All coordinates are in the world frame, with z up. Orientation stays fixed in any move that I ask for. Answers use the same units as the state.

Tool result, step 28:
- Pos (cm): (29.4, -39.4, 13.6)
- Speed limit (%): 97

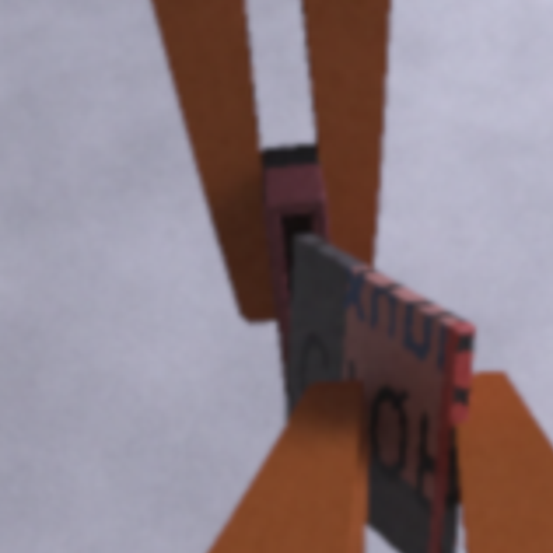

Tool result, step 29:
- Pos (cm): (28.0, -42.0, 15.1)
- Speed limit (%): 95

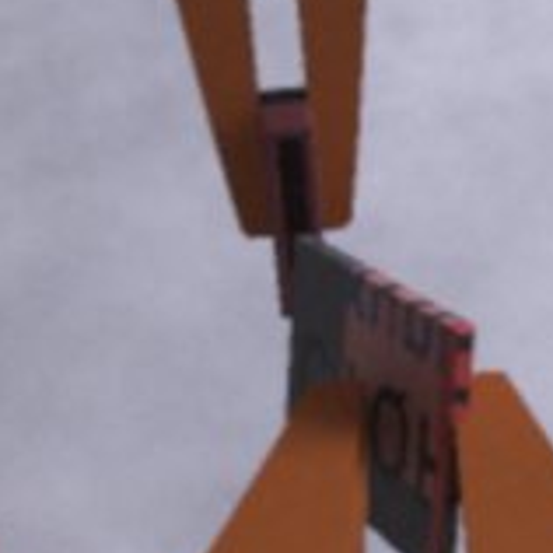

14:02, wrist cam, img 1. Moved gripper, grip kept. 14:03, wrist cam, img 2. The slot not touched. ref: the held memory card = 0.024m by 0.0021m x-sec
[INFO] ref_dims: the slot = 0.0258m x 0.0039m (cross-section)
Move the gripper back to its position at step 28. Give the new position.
(29.4, -39.4, 13.6)

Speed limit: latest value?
95%

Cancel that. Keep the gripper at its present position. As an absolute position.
(28.0, -42.0, 15.1)
